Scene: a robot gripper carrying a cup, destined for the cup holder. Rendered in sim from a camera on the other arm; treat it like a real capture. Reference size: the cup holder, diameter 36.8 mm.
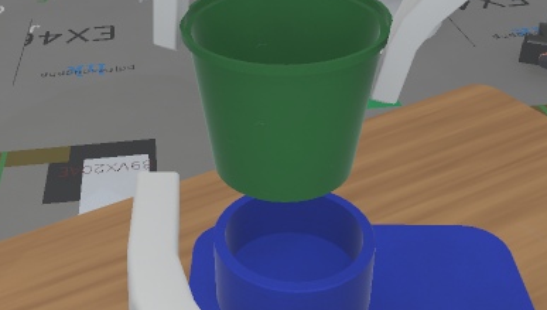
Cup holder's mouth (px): (293, 233)
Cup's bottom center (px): (282, 159)
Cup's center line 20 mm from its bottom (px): (283, 90)
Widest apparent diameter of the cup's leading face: 138 px
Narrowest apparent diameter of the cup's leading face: 79 px
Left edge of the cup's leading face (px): (214, 158)
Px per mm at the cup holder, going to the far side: 2.5
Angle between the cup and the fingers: 19.3°
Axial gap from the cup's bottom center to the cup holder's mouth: 23 mm
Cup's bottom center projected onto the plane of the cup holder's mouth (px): (282, 229)
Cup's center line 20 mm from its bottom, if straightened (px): (283, 90)

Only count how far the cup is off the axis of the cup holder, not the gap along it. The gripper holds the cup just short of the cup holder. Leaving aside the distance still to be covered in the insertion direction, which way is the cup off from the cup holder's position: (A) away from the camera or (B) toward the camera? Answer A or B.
A

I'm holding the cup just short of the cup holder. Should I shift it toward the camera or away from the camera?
I should shift it toward the camera.

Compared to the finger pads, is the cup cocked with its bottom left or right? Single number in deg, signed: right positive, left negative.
10.5

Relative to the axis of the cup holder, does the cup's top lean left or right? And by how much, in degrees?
0.0°

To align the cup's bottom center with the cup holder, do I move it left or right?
Right

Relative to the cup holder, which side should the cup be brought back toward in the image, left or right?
Right
